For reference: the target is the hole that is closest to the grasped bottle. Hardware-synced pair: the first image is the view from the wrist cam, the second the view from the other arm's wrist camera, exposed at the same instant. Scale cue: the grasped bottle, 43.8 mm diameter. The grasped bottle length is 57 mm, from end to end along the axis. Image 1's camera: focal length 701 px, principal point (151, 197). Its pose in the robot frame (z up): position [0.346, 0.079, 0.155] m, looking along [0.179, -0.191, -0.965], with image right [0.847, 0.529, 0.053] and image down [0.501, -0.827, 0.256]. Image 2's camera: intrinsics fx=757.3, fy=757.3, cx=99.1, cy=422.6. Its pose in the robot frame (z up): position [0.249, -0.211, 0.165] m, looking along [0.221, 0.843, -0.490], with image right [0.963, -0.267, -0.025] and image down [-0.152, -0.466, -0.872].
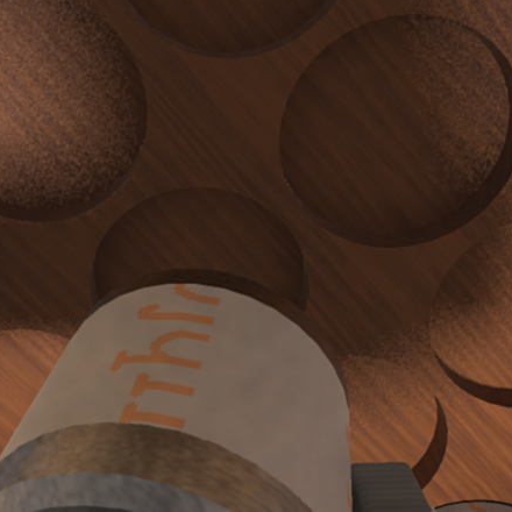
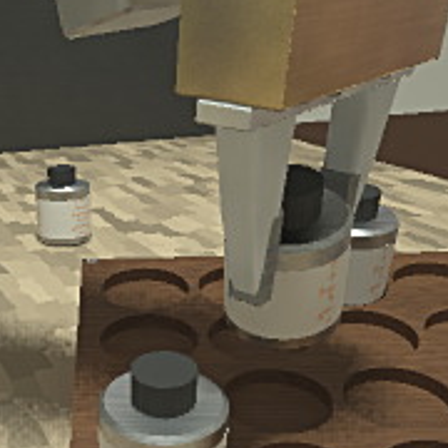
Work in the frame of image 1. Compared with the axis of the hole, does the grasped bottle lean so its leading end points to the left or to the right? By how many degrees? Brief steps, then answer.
Leading end at (204, 385)
20 mm back along its center line: (180, 477)
If it were straight, that would be at (207, 476)
The difference has a component of 27.4 px to the left
At about 7.57 px/mm, that's 27.4 / 7.57 = 3.6 mm
Its tail end leans asin(3.6 / 20) = 10° that way, so its leading end points to the right
Answer: 10 degrees right
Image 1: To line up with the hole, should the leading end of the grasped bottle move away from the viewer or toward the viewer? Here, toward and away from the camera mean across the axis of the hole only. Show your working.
Image 1: leading end at (204, 385), hole at (198, 290)
Image 2: leading end at (281, 315), hole at (276, 399)
Let g be the gap along the axis, d the offset away from image 1's camera, and s the offset to the right in image 1
s ≈ 0.8 mm
In image 1 it looks 15.1 mm out along the axis: 0.47 g + 0.88 d = 15.1
In image 2 it looks 32.6 mm out along the axis: 0.82 g - 0.24 d + 0.52 s = 32.6
Solving: g = 38.3 mm, d = -3.3 mm
Answer: Away
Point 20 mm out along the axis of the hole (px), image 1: (199, 341)
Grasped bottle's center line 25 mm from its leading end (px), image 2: (285, 261)
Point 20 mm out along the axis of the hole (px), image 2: (282, 359)
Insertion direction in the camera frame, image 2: [0.03, 0.79, 0.61]
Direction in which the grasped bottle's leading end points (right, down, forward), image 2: [0.12, 0.68, 0.72]
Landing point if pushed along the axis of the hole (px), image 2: (270, 396)
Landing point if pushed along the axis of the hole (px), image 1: (201, 276)
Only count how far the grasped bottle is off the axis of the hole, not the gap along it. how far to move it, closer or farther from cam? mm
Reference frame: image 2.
closer, 2.0 mm
